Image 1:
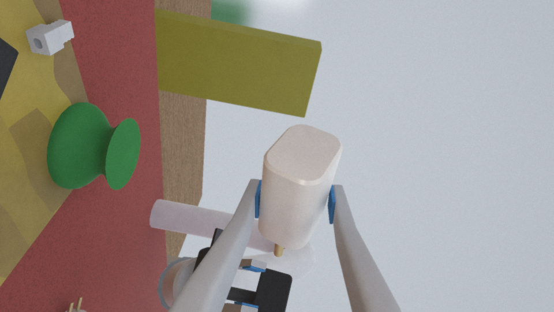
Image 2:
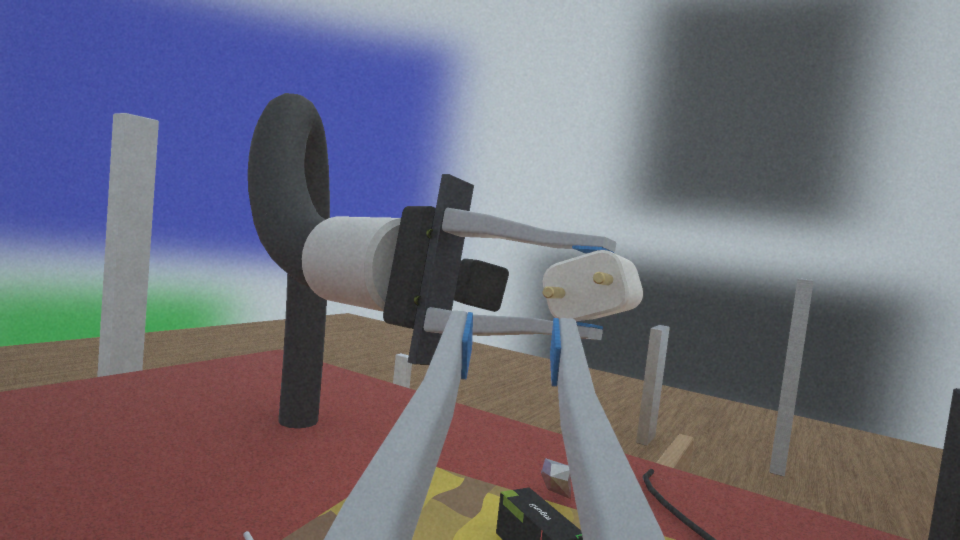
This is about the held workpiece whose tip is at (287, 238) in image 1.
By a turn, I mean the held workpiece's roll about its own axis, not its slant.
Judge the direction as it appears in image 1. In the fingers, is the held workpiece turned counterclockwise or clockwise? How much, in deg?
24° clockwise
